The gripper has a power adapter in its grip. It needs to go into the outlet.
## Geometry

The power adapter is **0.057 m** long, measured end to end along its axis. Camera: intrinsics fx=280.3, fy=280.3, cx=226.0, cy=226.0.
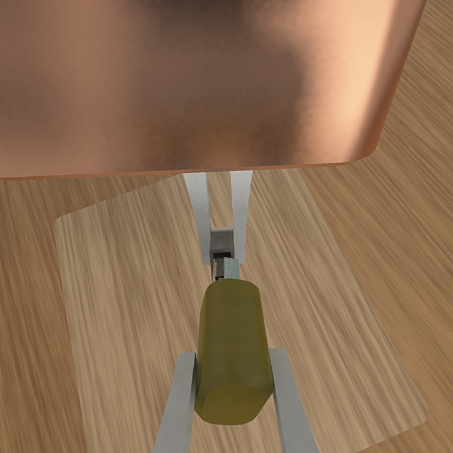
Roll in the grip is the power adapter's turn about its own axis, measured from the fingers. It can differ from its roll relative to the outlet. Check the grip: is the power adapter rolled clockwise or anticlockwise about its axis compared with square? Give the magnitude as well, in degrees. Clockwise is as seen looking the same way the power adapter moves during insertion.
clockwise, 15°
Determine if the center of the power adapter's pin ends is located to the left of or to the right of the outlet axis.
right
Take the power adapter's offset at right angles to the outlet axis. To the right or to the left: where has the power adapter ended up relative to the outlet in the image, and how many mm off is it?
To the right, 2 mm
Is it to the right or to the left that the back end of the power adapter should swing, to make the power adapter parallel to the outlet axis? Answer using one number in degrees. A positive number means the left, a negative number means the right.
1
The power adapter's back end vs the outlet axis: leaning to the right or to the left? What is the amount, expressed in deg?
right, 1°
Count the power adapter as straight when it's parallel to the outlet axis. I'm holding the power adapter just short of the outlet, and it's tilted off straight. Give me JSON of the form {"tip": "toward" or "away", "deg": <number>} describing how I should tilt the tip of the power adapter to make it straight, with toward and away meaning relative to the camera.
{"tip": "away", "deg": 11}
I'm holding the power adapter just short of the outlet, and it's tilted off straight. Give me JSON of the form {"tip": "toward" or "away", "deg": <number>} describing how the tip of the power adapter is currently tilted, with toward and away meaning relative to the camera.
{"tip": "toward", "deg": 11}
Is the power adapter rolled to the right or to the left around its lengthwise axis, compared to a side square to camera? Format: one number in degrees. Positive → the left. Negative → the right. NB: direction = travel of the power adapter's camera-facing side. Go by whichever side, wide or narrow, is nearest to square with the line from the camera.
-14
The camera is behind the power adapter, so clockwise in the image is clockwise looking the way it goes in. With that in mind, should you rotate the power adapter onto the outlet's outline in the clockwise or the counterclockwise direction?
Rotate it in the counterclockwise direction.
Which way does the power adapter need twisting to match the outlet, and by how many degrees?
Counterclockwise, 15°
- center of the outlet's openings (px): (223, 267)
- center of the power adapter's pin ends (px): (227, 269)
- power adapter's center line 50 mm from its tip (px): (231, 383)
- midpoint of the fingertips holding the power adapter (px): (232, 357)
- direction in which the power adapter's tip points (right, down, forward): [-0.02, -0.58, 0.81]
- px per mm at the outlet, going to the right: 2.2
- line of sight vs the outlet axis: 33°
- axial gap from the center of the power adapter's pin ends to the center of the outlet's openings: 2 mm
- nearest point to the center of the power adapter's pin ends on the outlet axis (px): (223, 269)
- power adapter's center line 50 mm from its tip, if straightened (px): (229, 364)
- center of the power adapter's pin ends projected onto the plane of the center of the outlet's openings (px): (227, 267)
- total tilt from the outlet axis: 11°
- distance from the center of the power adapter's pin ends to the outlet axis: 2 mm
